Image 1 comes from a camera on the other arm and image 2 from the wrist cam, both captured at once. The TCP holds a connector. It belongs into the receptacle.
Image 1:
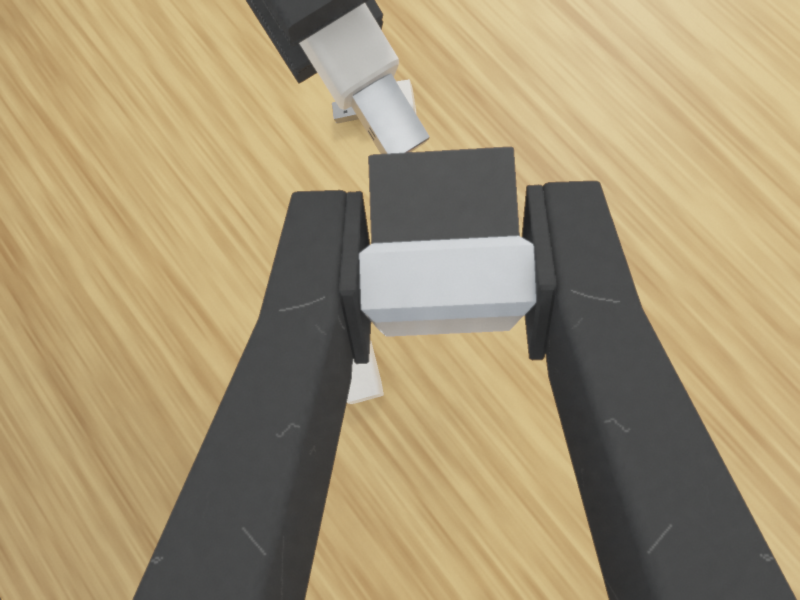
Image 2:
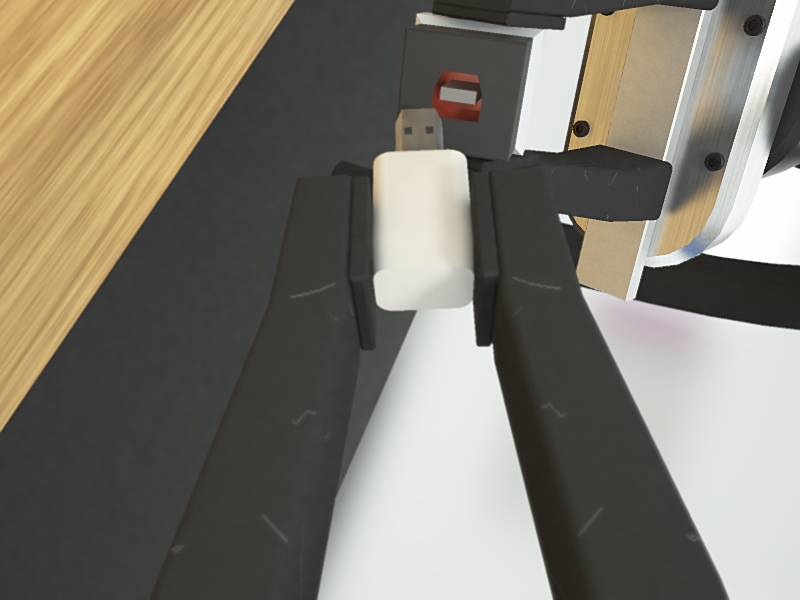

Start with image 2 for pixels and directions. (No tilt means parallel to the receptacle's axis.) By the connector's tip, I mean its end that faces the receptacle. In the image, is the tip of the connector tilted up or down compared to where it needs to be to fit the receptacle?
up
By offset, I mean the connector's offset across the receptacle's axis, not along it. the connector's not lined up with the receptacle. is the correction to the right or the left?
to the right
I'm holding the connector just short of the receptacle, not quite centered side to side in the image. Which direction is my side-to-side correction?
Rightward.
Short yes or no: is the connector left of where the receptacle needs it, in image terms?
Yes
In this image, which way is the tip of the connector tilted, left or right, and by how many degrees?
Left, 12.5 degrees
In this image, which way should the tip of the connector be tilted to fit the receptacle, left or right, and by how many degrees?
Right, 12.5 degrees
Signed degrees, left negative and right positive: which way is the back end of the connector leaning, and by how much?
+12.5°
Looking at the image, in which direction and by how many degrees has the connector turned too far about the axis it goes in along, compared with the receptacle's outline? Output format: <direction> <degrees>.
counterclockwise 4.8
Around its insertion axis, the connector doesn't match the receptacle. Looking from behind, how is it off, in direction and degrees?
Counter-clockwise by 4.8°
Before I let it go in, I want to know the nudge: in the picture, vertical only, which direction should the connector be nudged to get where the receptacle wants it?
Up
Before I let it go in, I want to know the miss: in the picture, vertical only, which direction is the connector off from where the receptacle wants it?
Down
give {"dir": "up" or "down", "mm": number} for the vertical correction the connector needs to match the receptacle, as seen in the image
{"dir": "up", "mm": 4.2}
